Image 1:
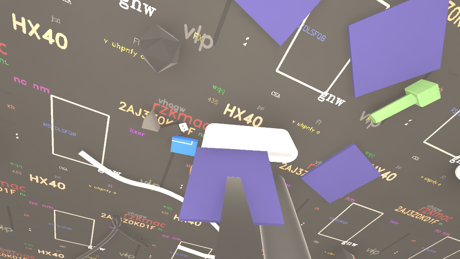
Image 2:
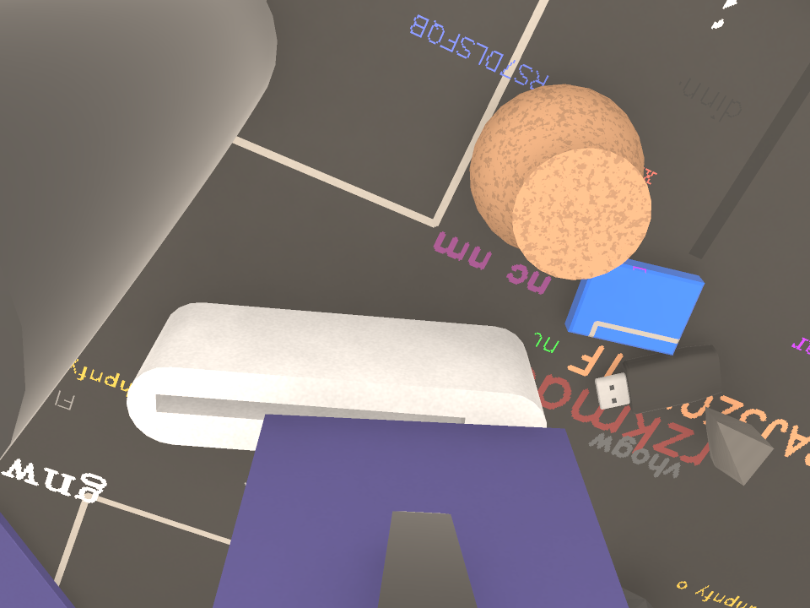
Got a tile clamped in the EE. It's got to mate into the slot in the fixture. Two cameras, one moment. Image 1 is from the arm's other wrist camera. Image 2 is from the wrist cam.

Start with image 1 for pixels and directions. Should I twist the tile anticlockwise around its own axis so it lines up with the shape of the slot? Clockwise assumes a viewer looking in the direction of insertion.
no
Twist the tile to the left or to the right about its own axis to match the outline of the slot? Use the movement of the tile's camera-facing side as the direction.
right
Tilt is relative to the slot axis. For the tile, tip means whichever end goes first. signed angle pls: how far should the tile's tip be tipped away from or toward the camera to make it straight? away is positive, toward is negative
+2.2°
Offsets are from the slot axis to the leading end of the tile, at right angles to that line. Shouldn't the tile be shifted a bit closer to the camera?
No
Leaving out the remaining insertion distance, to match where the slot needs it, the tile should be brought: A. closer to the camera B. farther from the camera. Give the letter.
B
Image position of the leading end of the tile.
(232, 150)
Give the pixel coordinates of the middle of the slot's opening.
(256, 152)
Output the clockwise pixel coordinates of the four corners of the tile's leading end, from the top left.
(197, 146), (267, 151), (266, 153), (197, 149)
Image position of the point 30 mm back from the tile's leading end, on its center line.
(232, 175)
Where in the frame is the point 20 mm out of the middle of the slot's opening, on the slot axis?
(258, 168)
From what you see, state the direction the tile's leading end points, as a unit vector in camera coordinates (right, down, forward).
[0.01, -0.53, 0.84]
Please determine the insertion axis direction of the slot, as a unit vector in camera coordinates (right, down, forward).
[0.01, -0.50, 0.87]
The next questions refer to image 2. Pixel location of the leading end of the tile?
(415, 426)
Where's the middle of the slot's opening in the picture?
(311, 414)
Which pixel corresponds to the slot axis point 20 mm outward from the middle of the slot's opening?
(300, 476)
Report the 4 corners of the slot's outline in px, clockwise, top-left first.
(155, 394), (465, 417), (462, 434), (156, 411)
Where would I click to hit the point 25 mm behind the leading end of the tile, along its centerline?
(419, 502)
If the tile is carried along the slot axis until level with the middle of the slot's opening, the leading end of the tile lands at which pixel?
(415, 425)
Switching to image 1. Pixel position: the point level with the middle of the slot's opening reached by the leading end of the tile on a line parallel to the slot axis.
(232, 149)
